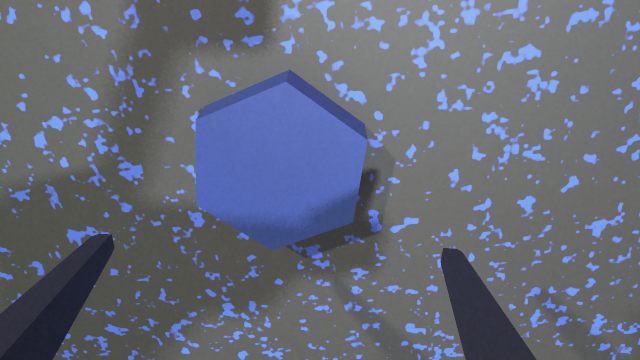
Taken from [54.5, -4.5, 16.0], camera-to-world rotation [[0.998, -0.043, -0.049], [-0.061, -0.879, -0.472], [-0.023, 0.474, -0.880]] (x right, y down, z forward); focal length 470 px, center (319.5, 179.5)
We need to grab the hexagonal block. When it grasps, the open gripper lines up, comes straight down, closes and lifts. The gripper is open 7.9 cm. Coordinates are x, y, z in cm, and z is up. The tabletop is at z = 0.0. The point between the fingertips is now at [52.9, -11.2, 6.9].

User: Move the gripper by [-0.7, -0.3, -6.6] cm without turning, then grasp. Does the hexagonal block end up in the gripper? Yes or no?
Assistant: Yes

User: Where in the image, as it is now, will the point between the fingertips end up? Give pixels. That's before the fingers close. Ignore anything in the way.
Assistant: [278, 146]

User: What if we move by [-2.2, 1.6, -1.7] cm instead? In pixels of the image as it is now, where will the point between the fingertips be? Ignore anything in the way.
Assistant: [193, 159]

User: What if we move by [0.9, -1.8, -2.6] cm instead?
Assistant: [321, 243]
